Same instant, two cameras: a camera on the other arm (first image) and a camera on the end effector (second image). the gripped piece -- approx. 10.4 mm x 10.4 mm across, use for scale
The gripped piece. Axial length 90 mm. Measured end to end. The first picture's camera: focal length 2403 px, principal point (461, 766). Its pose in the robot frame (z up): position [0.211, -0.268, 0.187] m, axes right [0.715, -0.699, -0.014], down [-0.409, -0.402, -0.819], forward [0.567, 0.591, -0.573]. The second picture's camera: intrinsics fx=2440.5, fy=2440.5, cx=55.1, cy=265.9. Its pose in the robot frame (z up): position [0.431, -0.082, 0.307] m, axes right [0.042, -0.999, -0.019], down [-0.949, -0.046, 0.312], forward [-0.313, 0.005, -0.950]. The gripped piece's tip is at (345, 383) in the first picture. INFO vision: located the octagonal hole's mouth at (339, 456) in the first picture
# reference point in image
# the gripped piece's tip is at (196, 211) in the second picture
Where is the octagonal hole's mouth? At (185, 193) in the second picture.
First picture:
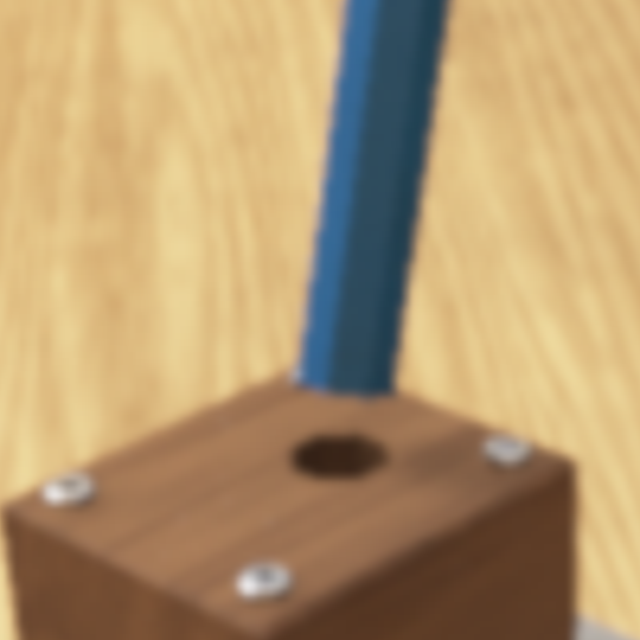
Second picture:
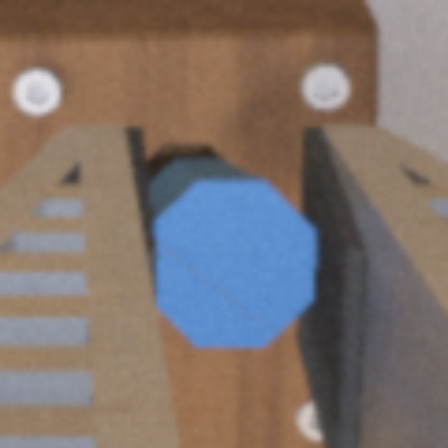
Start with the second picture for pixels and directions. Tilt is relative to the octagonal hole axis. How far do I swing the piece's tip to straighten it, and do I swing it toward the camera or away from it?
15°, toward the camera
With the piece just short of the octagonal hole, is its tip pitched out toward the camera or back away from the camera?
Back away from the camera
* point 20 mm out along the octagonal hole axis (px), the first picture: (330, 281)
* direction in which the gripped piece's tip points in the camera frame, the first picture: [-0.15, 0.91, 0.39]
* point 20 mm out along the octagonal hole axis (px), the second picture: (192, 253)
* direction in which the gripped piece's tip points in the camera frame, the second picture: [0.03, -0.06, 1.00]
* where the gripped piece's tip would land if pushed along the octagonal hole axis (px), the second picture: (193, 186)
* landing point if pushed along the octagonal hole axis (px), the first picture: (349, 456)
